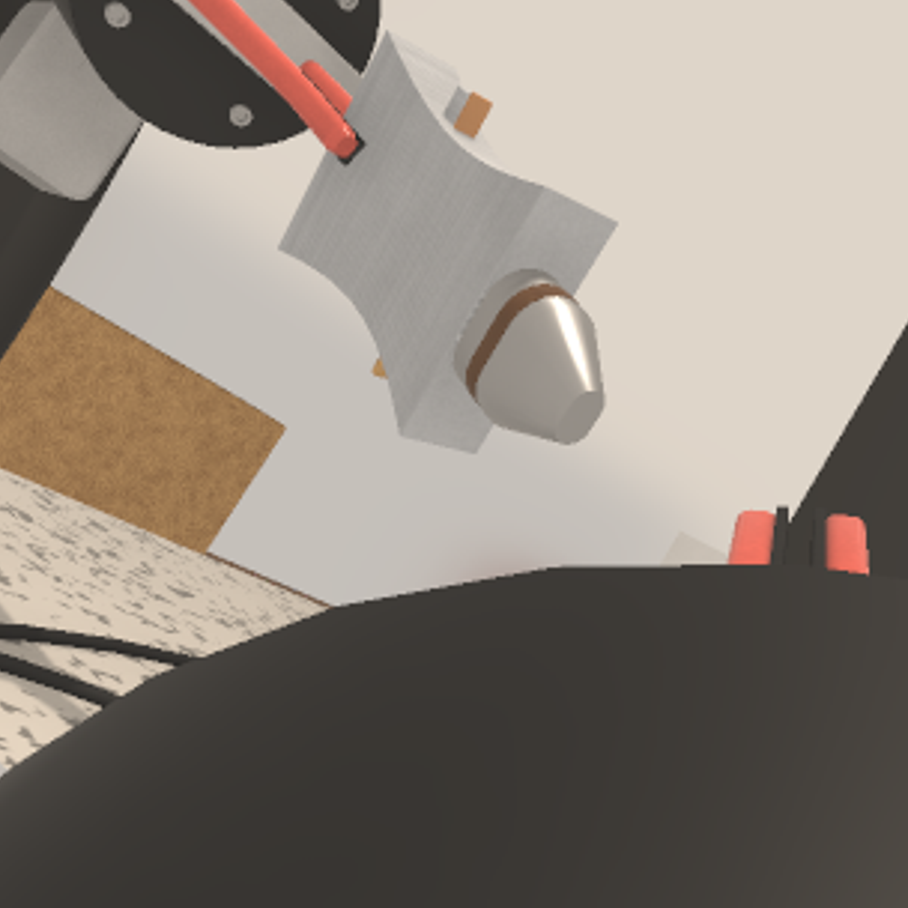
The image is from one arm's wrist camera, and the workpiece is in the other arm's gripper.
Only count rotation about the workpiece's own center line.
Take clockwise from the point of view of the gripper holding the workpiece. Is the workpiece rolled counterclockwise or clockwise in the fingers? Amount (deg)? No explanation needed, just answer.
clockwise, 17°
